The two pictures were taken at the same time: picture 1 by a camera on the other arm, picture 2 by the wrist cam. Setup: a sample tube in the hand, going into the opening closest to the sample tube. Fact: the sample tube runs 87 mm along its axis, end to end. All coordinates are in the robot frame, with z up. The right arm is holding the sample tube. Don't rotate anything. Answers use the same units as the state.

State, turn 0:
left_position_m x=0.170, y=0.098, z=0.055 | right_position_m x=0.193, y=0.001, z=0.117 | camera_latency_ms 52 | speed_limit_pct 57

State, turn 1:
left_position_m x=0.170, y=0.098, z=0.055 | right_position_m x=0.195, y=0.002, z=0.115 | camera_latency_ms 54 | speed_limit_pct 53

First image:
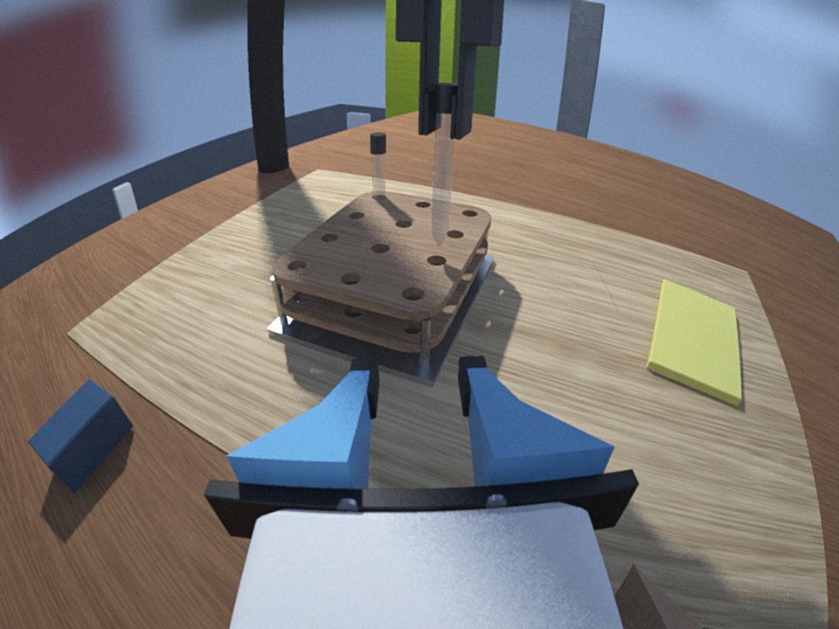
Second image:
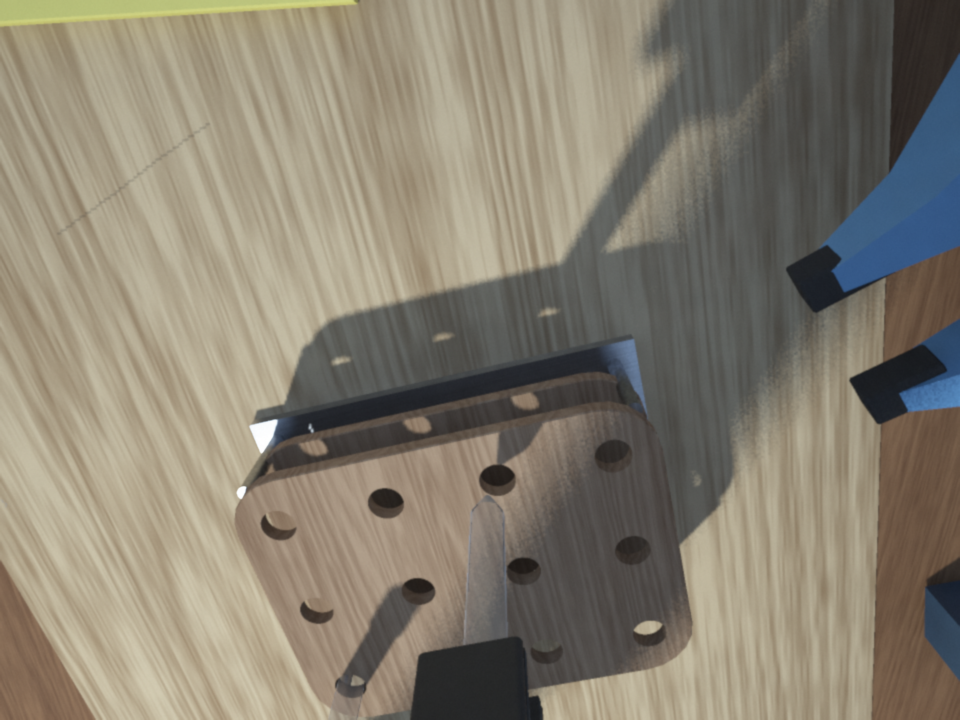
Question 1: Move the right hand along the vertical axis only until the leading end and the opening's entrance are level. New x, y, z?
x=0.195, y=0.002, z=0.107
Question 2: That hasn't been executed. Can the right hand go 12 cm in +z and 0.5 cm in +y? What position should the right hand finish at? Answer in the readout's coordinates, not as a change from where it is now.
x=0.195, y=0.007, z=0.235
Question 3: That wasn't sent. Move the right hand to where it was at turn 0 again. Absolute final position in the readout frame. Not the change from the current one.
x=0.193, y=0.001, z=0.117
